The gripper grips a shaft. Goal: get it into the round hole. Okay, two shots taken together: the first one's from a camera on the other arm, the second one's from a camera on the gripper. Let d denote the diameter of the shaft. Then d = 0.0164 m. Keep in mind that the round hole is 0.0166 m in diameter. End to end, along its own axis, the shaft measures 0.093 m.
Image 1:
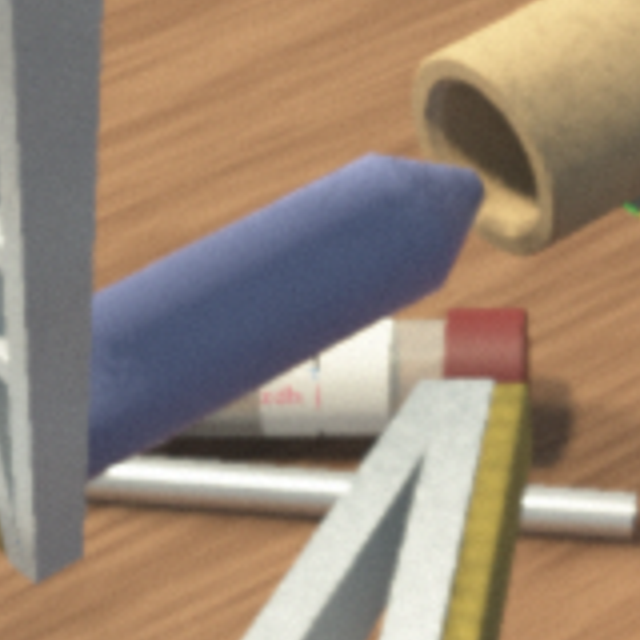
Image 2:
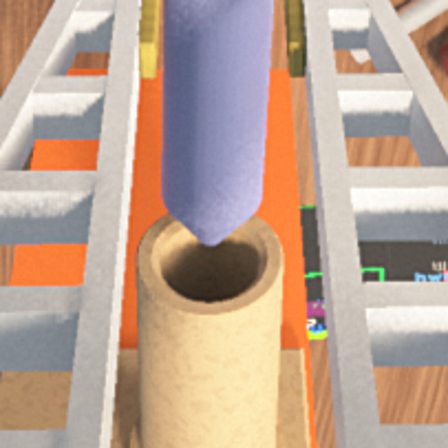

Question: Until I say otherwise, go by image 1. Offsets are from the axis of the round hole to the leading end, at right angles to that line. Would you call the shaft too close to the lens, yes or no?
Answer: No

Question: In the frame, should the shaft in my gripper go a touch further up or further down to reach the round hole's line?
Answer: up

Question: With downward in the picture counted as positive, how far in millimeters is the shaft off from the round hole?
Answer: +2 mm
